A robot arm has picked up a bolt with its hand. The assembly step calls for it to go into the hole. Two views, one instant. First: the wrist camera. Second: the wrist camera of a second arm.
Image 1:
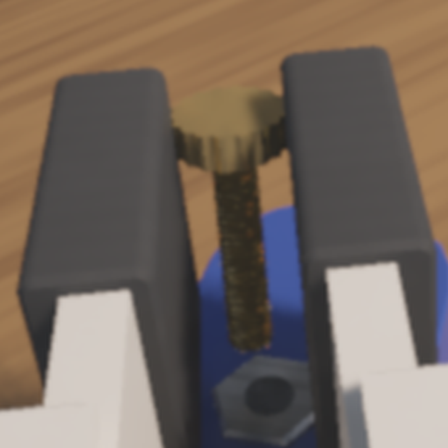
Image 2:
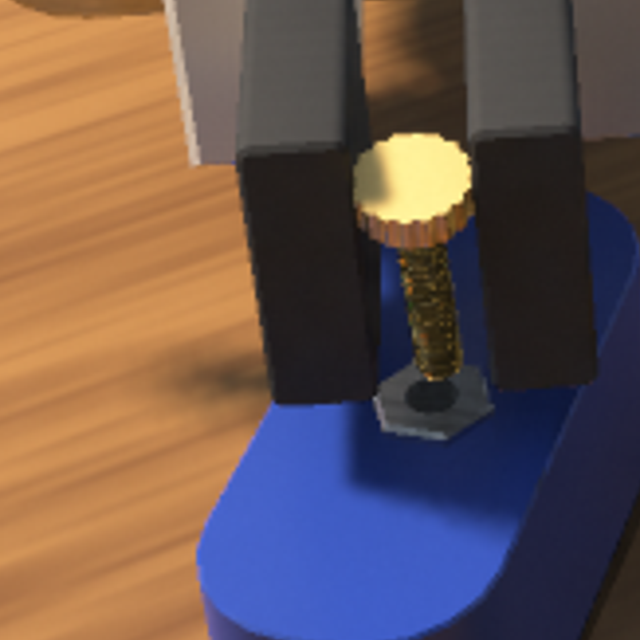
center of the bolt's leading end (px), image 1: (251, 339)
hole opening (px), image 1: (269, 395)
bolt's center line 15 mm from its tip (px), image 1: (236, 190)
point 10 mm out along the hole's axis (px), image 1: (258, 314)
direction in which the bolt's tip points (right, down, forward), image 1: [0.06, 0.91, 0.41]
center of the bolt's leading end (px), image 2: (439, 362)
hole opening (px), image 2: (432, 395)
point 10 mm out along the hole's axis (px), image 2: (421, 303)
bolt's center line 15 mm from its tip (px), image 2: (420, 240)
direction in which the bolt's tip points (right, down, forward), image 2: [0.02, 0.67, 0.74]
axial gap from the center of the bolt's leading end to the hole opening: 0.52 cm
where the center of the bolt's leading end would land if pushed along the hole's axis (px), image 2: (444, 409)
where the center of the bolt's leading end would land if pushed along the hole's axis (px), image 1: (256, 380)
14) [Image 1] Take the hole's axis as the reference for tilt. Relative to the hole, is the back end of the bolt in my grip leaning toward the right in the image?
Yes
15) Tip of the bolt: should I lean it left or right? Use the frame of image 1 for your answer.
Right.
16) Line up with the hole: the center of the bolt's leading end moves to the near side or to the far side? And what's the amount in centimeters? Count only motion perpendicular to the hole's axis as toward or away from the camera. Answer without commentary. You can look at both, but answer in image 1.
0.20 cm to the near side
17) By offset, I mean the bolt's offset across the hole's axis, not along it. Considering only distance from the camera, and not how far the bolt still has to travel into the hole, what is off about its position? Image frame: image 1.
It is too far from the camera
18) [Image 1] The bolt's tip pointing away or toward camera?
toward
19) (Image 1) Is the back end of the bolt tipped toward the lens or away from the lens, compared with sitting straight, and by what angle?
Away from the lens, 9°
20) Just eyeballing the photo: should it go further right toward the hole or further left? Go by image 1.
It should go further right.
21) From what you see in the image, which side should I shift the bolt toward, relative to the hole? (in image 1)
The right
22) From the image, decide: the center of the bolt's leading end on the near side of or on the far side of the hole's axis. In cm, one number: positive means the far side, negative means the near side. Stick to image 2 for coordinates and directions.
-0.20
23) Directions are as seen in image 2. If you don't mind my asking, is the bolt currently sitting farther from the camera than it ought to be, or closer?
closer
